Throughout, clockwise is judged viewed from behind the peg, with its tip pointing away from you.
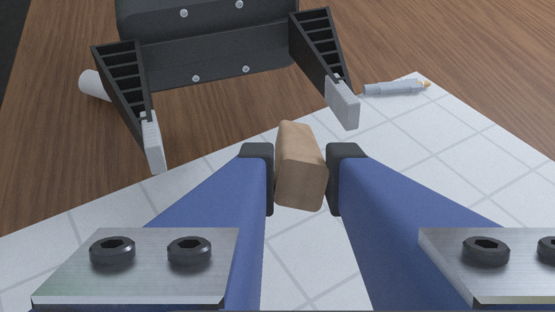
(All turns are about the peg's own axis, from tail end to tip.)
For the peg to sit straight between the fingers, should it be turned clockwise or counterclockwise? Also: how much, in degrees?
Counterclockwise, 12°

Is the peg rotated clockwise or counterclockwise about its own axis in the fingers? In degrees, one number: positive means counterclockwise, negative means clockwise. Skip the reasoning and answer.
-12
